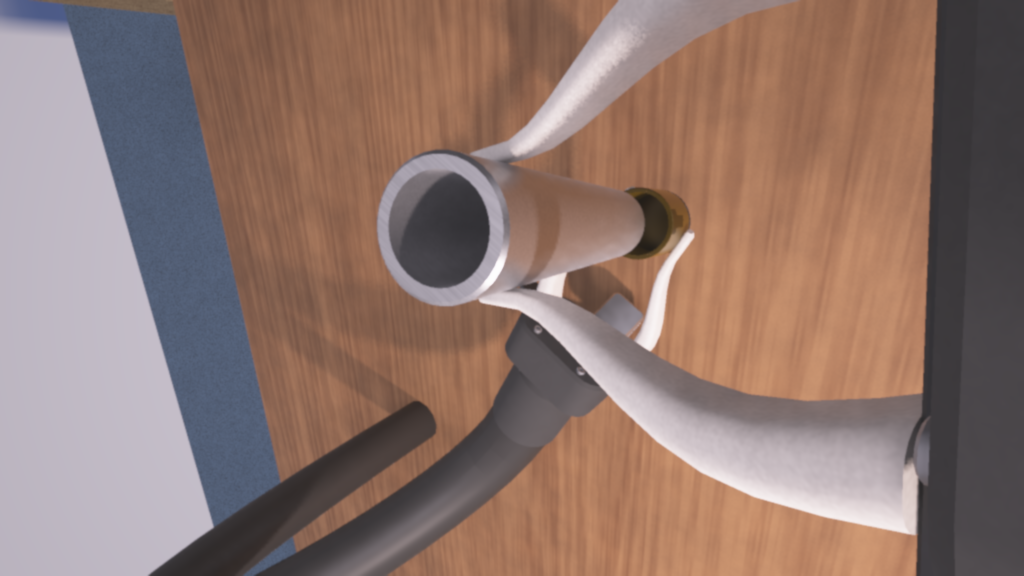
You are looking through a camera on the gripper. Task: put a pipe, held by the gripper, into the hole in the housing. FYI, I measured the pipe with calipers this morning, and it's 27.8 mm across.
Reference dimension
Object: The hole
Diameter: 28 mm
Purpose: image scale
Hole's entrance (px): [637, 223]
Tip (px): [609, 223]
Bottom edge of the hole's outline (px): [638, 255]
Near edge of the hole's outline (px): [668, 221]
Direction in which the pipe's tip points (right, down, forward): [0.41, -0.12, 0.90]
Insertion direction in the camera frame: [0.54, -0.13, 0.83]
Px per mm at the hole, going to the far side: 2.2
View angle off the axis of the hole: 19.3 degrees
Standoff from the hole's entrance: 26 mm
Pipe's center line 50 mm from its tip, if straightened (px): [550, 227]
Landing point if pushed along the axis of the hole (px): [631, 222]
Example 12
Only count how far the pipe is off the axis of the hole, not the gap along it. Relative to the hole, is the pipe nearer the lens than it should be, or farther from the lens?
Farther
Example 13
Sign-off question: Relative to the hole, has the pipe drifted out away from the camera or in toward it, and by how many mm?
Out away from the camera, 2 mm
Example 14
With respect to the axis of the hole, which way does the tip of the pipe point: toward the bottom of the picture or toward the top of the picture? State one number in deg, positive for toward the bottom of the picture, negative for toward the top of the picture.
0.3
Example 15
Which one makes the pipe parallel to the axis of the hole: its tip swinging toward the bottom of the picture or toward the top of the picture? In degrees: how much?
Up, 0.3 degrees
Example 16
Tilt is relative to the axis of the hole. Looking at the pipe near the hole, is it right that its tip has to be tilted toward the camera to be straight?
Yes
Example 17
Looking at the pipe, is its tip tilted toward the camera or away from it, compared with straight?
away
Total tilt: 8.8 degrees
